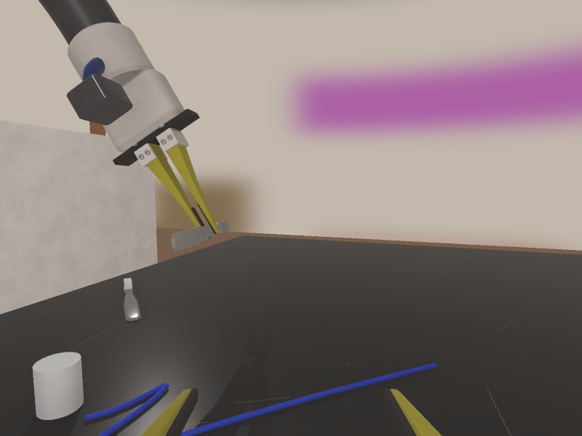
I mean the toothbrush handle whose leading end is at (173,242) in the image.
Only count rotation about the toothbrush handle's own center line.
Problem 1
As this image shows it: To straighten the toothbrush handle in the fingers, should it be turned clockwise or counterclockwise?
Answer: counterclockwise
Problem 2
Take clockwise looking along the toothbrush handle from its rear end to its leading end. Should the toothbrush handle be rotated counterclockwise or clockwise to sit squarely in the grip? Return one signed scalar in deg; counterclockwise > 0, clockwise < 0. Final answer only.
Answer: -24
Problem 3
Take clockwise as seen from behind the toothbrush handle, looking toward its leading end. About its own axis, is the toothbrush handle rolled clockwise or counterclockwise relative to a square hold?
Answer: counterclockwise
